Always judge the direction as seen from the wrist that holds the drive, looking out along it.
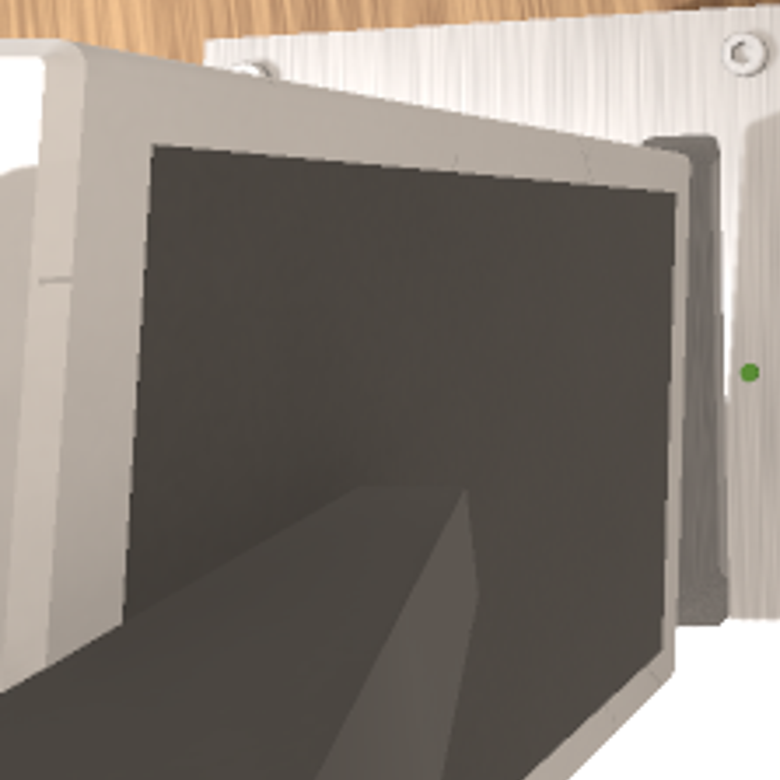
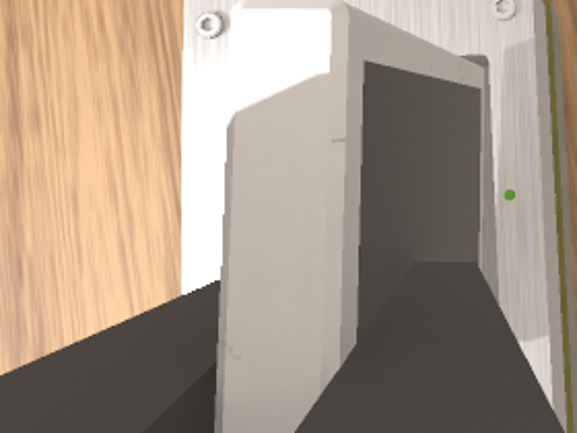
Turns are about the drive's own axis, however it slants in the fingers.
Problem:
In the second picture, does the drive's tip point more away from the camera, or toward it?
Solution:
away

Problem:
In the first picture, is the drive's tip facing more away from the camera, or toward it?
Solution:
away
